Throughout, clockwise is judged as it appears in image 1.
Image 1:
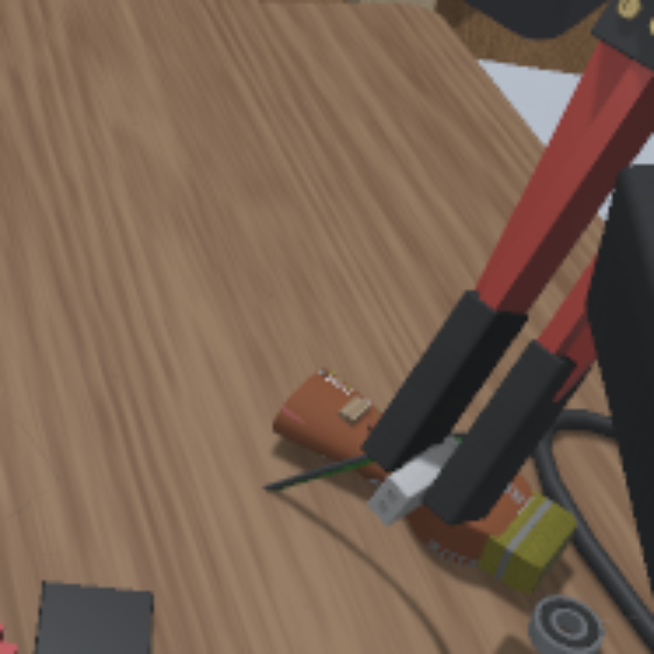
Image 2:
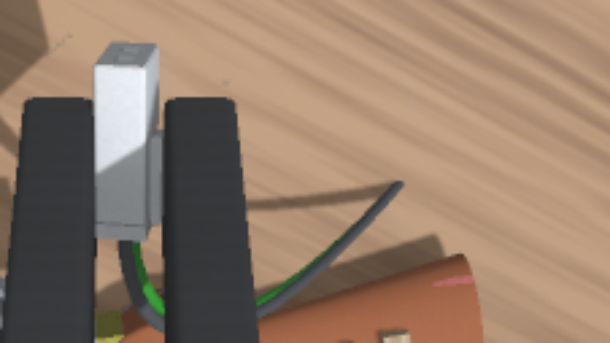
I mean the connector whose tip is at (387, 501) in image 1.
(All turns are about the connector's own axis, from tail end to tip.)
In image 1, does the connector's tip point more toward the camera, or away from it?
Toward
